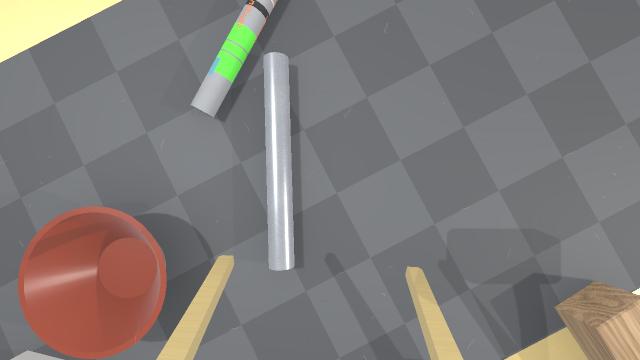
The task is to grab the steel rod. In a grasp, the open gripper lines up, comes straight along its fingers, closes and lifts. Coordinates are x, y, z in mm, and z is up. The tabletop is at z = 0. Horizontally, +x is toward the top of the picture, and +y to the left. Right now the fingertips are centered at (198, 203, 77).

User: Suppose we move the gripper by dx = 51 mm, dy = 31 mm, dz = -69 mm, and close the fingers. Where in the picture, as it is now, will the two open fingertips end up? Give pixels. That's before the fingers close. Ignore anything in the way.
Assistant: (224, 155) and (326, 161)

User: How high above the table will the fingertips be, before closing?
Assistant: 7 mm

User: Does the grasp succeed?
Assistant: Yes

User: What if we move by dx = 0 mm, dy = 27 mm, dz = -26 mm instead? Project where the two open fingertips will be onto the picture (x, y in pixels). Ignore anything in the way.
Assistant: (197, 246) and (335, 254)

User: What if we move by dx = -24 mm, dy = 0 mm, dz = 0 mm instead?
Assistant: (232, 319) and (407, 331)

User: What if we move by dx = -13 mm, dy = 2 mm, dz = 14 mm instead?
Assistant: (213, 306) and (412, 319)
